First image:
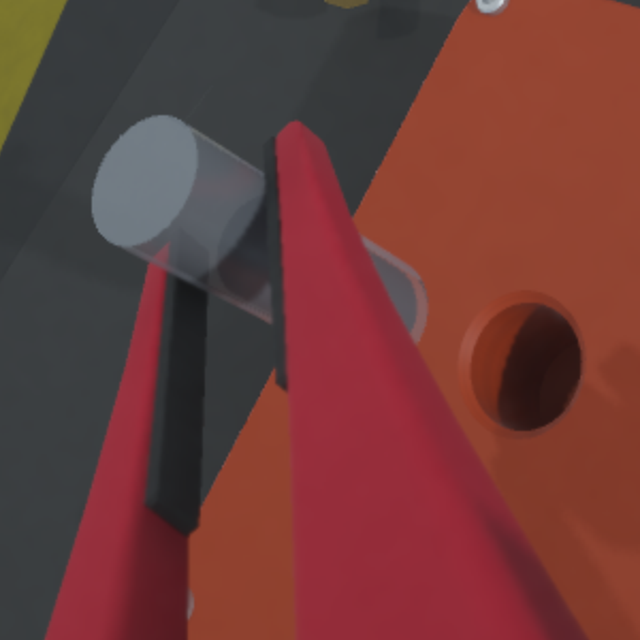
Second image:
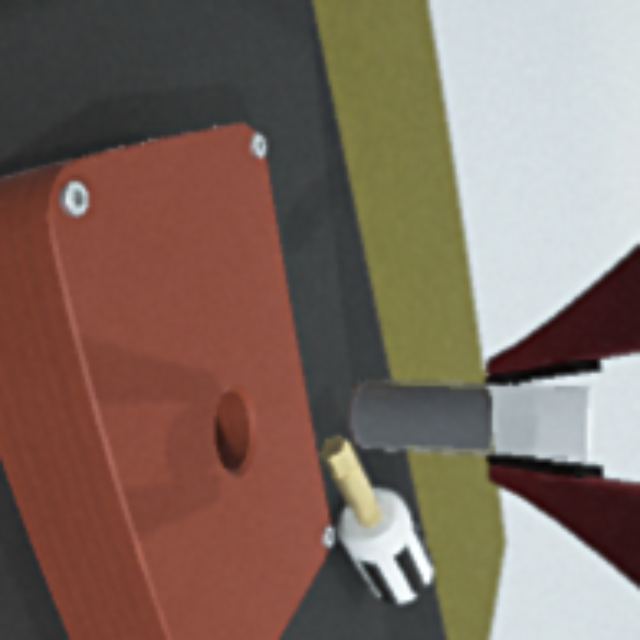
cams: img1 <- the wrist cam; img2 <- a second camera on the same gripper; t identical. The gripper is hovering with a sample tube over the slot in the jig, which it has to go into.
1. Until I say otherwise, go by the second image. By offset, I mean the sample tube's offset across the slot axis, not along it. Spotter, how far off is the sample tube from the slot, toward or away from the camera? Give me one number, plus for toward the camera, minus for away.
-1.0 mm
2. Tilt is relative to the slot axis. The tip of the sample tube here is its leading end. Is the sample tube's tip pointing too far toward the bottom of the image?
No
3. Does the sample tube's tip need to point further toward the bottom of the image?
Yes
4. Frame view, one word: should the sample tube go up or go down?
down
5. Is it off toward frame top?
Yes
